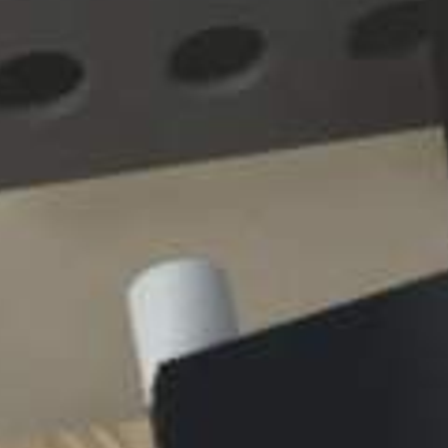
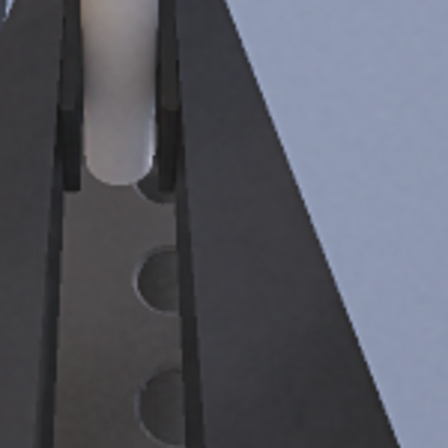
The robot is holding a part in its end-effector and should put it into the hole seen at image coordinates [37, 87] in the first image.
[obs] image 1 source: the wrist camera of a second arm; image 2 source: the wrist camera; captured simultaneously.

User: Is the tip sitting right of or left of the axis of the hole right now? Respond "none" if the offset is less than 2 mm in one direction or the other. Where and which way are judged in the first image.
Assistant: right

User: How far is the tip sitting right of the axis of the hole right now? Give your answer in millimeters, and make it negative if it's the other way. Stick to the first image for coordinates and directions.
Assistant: +9.8

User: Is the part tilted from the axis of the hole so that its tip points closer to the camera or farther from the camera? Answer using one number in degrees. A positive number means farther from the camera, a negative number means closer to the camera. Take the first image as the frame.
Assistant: +1

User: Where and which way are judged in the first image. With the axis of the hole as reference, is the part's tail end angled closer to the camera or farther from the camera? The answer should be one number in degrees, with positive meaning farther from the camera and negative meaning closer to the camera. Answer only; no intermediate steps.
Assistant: -1

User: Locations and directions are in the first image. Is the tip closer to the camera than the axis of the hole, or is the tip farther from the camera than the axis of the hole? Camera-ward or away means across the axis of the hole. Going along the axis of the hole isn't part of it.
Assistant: farther

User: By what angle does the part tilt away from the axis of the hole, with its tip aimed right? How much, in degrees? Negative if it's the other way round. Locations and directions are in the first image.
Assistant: 0

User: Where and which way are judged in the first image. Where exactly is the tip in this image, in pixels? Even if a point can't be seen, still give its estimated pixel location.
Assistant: (178, 289)

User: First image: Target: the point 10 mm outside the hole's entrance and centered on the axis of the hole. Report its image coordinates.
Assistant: (50, 176)

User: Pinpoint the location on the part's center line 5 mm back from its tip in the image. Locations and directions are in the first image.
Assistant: (188, 338)

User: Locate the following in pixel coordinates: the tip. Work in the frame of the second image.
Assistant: (119, 156)

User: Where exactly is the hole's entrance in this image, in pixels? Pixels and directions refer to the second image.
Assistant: (165, 175)

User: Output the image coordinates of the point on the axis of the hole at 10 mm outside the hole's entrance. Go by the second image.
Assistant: (166, 136)

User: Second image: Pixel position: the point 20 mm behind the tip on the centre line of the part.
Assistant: (119, 60)

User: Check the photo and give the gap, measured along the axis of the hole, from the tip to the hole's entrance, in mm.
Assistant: 19.2

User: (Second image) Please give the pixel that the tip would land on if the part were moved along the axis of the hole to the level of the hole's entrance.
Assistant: (121, 233)

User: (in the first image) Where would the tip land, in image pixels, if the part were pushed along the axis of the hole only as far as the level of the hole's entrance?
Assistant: (144, 116)

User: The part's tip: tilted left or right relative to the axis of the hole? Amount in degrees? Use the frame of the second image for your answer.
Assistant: 1° left
